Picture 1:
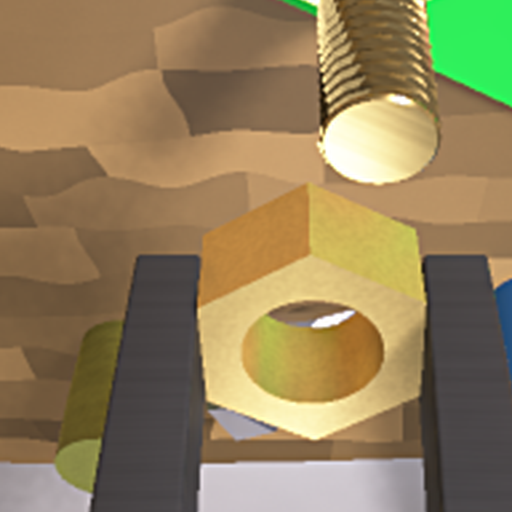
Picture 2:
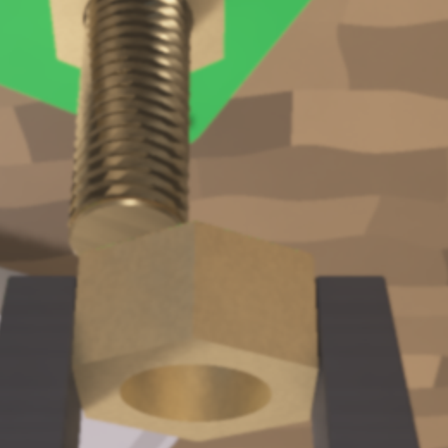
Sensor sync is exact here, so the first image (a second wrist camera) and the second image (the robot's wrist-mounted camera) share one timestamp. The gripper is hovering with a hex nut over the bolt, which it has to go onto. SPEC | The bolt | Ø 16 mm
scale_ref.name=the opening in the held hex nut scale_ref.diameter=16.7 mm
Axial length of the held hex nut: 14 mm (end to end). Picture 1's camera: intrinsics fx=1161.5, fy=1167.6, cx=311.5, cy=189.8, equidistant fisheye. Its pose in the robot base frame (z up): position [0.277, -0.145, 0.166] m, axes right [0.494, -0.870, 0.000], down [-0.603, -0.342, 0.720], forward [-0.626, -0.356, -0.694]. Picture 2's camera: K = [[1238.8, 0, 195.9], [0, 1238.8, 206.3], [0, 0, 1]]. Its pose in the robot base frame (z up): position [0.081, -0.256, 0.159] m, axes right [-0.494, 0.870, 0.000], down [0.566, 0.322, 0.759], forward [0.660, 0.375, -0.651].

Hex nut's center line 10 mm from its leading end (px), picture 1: [312, 333]
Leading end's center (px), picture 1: [310, 277]
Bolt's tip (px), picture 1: [380, 143]
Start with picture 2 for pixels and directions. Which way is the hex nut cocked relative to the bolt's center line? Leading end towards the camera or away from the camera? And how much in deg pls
10° towards
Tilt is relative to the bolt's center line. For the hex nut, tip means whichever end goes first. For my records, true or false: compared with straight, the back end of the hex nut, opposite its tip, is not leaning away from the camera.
False
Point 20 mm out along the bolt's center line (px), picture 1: [388, 264]
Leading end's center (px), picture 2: [197, 283]
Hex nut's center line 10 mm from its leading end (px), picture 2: [196, 364]
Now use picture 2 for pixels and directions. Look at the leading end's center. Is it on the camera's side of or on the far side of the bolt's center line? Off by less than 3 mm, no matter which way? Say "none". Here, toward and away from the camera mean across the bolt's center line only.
Camera's side
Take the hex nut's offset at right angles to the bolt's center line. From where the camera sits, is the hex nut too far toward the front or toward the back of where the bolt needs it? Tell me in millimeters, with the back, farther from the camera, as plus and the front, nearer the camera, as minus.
-10.0 mm
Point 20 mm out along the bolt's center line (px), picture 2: [122, 373]
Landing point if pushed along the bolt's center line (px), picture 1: [310, 196]
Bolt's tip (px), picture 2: [128, 241]
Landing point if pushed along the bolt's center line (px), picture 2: [197, 191]
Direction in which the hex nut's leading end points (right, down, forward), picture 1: [-0.02, -0.59, 0.81]
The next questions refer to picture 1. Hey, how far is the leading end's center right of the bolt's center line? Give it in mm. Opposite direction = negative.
-9.3
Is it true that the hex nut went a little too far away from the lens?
Yes
